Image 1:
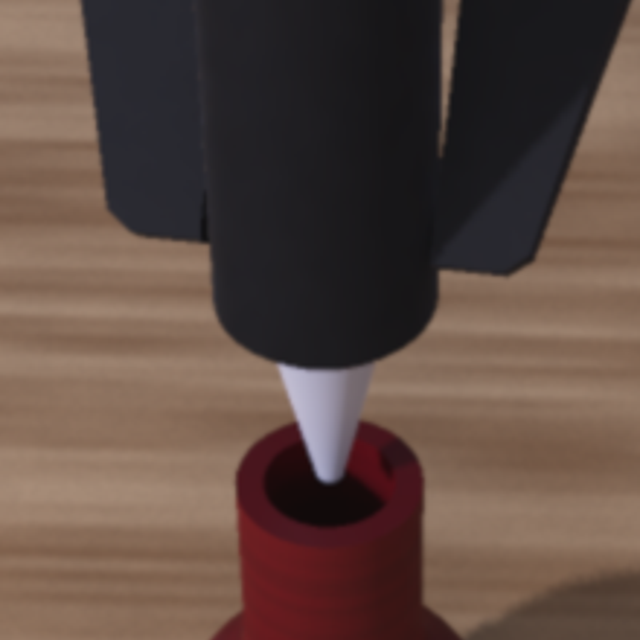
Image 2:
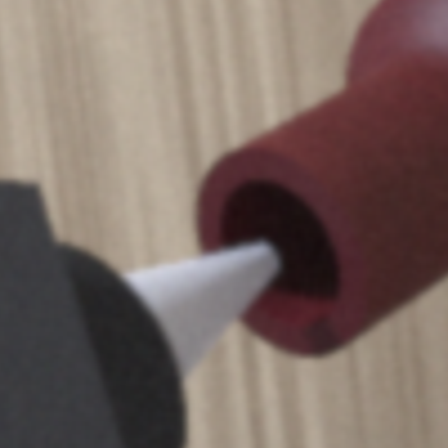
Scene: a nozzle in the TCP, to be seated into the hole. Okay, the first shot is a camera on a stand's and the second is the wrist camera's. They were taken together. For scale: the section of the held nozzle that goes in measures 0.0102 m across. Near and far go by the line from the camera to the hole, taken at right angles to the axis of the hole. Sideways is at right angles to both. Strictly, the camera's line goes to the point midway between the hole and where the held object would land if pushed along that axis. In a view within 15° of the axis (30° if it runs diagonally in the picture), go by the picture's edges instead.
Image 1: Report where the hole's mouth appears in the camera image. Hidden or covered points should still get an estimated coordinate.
[329, 480]

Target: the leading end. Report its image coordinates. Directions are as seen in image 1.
[330, 473]

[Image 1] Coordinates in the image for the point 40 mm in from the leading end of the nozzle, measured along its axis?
[319, 54]

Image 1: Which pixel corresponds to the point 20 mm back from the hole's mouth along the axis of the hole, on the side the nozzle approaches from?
[324, 287]

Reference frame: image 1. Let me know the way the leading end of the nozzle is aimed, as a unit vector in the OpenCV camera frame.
[0.02, 0.64, 0.77]

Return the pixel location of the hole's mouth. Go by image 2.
[278, 252]

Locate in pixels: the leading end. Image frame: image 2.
[266, 259]

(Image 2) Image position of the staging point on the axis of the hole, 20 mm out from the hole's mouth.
[83, 371]

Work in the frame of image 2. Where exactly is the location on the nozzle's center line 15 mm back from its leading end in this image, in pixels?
[122, 347]

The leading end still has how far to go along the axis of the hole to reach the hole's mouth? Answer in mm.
1.1 mm

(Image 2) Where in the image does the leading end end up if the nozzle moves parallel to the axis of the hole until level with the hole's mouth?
[276, 253]

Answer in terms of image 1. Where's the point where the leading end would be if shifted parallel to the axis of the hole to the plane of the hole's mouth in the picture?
[330, 482]

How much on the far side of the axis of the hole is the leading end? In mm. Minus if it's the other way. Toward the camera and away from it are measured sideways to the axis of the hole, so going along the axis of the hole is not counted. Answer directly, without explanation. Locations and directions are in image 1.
-0.2
